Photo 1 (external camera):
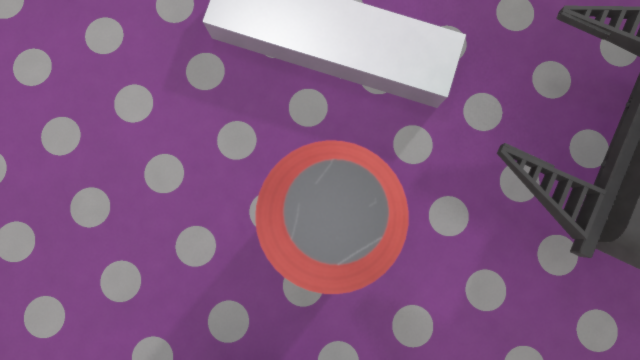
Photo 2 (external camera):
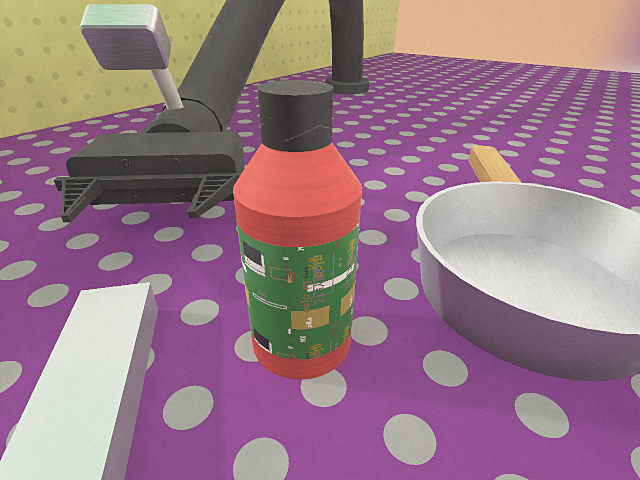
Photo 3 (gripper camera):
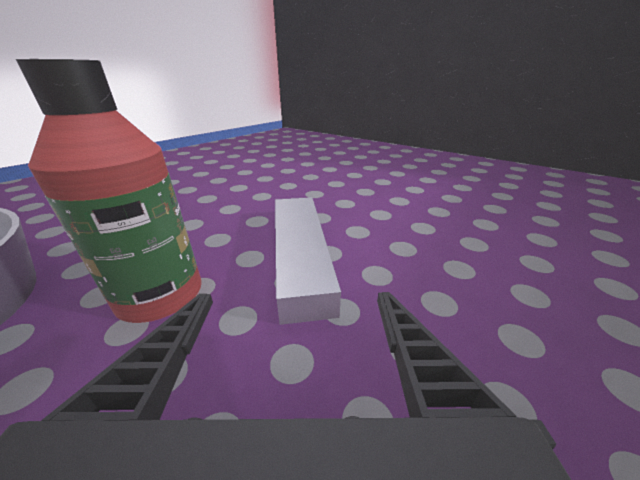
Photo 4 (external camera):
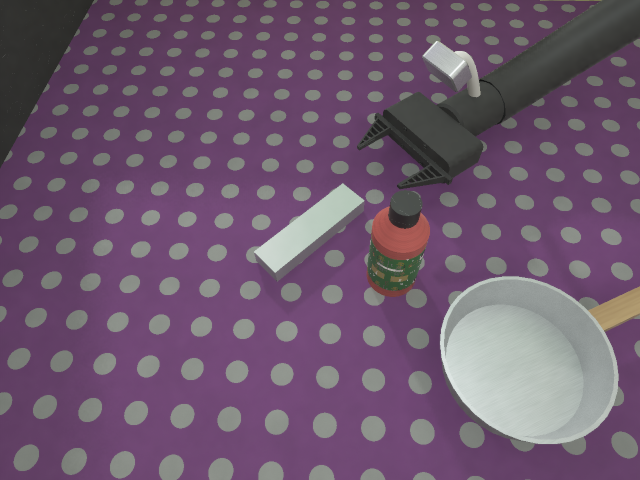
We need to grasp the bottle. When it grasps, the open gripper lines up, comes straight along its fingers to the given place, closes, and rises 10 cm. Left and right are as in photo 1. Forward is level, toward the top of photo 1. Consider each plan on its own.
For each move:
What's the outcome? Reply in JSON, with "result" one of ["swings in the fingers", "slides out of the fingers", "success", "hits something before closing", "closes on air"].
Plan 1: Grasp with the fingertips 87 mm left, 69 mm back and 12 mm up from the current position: {"result": "success"}
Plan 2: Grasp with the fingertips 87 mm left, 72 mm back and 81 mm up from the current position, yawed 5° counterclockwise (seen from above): {"result": "slides out of the fingers"}
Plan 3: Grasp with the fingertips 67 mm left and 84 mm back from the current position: {"result": "closes on air"}
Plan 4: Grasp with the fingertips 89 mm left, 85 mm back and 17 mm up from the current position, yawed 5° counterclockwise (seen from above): {"result": "hits something before closing"}
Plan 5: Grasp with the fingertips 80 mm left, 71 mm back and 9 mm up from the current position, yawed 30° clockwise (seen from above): {"result": "hits something before closing"}
